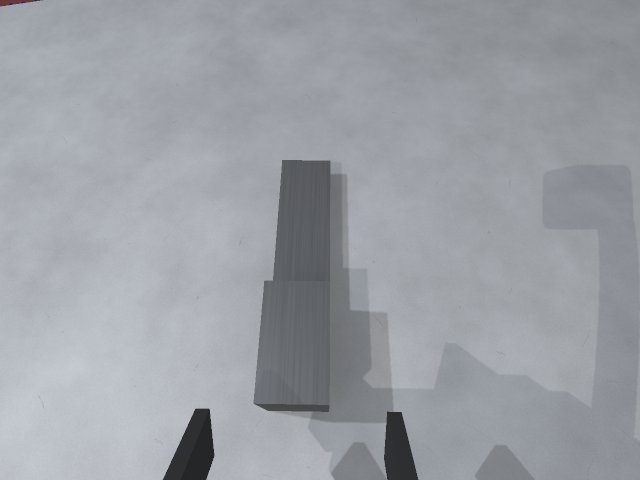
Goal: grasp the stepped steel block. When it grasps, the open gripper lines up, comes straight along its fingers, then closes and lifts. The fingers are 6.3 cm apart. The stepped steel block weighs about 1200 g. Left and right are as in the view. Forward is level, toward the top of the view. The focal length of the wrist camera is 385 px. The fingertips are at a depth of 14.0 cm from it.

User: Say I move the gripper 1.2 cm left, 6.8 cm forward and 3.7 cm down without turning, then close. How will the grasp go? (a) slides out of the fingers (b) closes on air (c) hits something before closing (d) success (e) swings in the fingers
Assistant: d

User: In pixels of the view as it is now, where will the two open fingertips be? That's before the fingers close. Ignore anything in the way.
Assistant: (224, 291) and (342, 292)

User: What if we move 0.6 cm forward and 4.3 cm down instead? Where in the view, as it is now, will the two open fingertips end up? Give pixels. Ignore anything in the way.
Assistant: (237, 419) and (371, 421)

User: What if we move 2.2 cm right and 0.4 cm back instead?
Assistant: (272, 445) and (448, 448)

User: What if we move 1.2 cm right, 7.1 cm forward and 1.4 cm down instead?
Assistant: (263, 267) and (394, 268)

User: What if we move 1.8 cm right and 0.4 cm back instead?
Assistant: (260, 443) and (436, 446)
